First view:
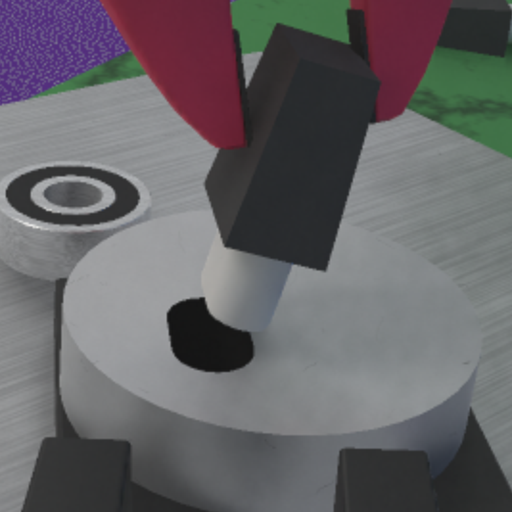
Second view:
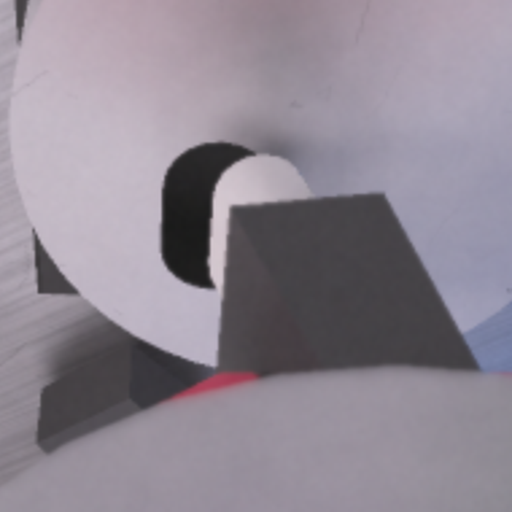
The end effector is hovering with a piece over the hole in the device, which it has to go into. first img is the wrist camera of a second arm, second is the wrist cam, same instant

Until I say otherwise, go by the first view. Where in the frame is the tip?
(233, 302)
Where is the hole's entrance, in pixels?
(209, 333)
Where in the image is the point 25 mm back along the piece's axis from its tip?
(273, 195)
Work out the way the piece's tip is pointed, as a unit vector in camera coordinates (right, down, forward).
[-0.33, 0.90, 0.29]
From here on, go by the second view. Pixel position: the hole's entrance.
(216, 220)
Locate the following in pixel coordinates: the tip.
(252, 224)
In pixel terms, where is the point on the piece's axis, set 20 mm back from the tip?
(299, 305)
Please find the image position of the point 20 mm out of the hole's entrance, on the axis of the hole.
(222, 307)
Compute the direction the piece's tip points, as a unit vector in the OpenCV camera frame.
[-0.37, -0.67, 0.65]
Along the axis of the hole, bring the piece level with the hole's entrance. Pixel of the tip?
(250, 203)
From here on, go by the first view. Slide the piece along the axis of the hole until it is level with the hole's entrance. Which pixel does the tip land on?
(231, 324)
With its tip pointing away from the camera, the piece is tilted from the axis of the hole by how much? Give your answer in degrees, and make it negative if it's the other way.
-6.3
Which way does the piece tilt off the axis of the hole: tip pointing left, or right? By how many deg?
13.4° left
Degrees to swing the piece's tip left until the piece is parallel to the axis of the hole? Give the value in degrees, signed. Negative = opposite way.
-13.4
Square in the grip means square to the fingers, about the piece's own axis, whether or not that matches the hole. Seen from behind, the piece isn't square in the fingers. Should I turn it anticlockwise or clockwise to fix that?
anticlockwise
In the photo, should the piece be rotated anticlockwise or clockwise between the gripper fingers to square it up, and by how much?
It should be rotated 9.8° anticlockwise between the fingers.
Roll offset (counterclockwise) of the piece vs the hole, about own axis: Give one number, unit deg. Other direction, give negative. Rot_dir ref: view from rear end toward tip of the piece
0.0
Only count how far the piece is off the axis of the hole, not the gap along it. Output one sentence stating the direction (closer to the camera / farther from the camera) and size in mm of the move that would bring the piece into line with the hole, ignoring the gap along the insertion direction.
Move it 4.2 mm closer to the camera.
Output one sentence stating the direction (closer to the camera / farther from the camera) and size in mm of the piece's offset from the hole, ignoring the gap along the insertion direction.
The piece is 4.2 mm farther from the camera.
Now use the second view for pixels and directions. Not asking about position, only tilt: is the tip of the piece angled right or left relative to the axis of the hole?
Left
